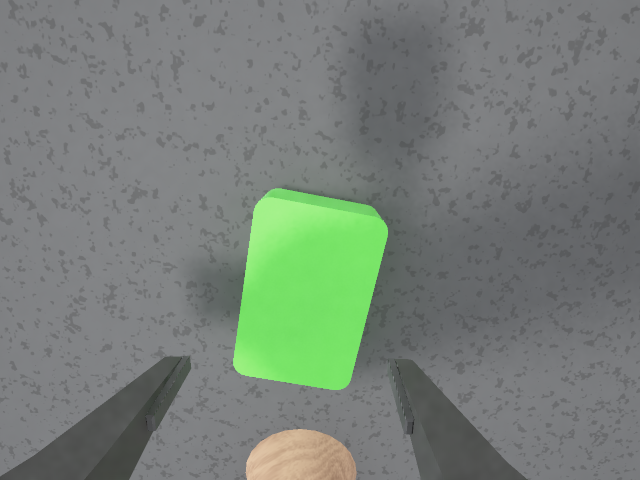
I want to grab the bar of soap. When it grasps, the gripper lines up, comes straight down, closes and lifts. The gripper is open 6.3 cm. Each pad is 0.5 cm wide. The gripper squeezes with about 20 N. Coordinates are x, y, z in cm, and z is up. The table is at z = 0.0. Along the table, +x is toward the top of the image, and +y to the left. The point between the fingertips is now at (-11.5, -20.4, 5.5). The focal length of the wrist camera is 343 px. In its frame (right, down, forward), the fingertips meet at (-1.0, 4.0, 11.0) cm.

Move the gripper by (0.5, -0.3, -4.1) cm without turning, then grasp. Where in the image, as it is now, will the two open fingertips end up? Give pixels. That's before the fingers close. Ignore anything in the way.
(232, 292) and (378, 294)

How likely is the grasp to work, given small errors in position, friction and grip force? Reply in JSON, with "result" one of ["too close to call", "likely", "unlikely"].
{"result": "likely"}

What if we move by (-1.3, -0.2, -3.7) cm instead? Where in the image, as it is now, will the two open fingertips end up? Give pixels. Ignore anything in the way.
(230, 335) and (375, 337)

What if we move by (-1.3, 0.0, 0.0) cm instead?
(195, 394) and (384, 396)
